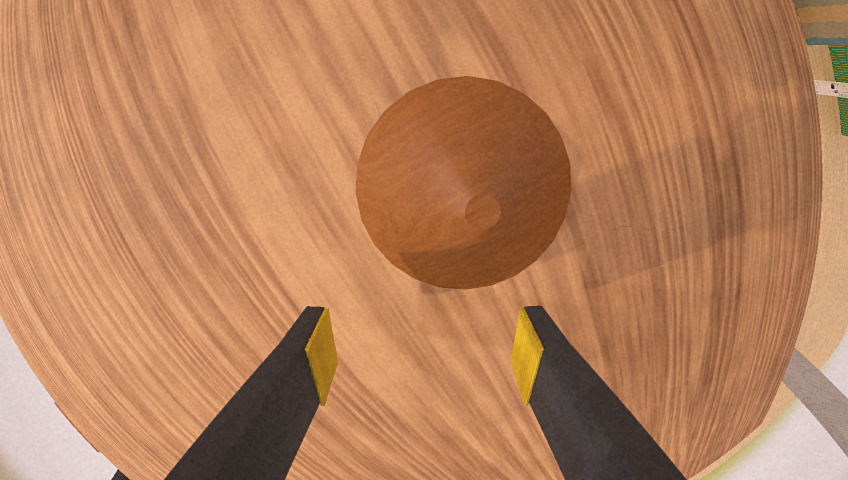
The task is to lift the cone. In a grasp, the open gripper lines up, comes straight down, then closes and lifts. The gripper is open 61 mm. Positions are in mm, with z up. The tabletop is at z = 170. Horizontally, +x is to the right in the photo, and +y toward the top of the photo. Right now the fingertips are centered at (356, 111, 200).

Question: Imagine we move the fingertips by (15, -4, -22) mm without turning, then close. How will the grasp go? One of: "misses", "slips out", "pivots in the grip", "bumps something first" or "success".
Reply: misses
